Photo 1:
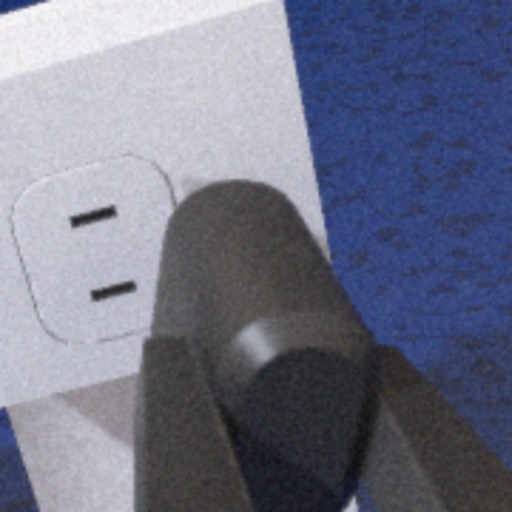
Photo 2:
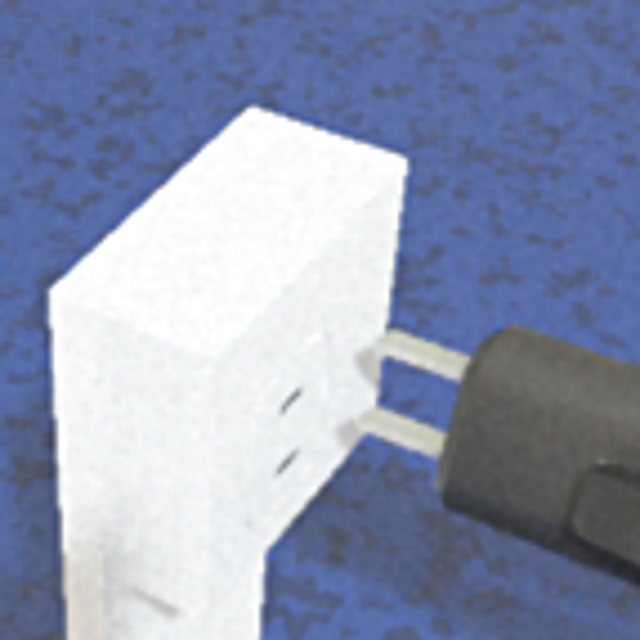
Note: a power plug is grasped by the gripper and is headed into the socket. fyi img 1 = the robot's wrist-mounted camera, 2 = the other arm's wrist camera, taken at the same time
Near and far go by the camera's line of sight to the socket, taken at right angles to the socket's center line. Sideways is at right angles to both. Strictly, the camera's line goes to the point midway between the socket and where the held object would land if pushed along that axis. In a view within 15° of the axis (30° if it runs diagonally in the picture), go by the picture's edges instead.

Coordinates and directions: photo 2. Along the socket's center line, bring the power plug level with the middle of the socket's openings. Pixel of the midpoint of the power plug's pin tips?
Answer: x=334, y=363
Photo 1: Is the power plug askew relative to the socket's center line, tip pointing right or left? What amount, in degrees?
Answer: 0 degrees
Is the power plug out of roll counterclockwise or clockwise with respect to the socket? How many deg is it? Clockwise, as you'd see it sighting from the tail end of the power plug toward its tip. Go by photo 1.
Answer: 19 degrees clockwise
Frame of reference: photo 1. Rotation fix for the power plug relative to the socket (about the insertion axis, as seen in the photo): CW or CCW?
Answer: CCW
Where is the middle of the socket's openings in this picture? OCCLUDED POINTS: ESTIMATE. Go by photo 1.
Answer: x=103, y=254
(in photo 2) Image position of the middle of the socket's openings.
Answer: x=288, y=432
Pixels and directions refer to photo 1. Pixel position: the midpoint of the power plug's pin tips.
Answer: x=198, y=224
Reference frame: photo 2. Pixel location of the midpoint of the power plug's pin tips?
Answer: x=370, y=377
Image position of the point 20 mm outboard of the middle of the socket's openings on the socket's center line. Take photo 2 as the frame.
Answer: x=407, y=481
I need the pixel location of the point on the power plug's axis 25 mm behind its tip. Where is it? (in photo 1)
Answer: x=235, y=311
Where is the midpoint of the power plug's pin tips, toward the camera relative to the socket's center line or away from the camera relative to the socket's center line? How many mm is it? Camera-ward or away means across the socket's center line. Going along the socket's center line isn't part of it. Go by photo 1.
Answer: 3.0 mm toward
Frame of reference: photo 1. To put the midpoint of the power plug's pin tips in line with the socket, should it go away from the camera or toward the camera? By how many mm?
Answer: 3.0 mm away
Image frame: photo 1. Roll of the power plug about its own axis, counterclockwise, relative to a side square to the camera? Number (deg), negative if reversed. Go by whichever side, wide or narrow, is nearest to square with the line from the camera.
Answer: -28
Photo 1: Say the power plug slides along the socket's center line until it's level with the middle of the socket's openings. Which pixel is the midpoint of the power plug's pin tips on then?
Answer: x=190, y=205
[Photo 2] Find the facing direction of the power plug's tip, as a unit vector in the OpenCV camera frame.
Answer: [-0.81, -0.39, 0.45]
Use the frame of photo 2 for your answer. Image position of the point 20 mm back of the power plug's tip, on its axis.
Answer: x=491, y=422
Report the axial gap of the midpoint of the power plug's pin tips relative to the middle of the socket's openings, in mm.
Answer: 6.2
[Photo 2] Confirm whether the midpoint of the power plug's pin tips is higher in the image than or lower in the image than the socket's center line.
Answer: higher
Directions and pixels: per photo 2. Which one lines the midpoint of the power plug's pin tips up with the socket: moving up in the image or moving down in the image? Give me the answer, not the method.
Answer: down
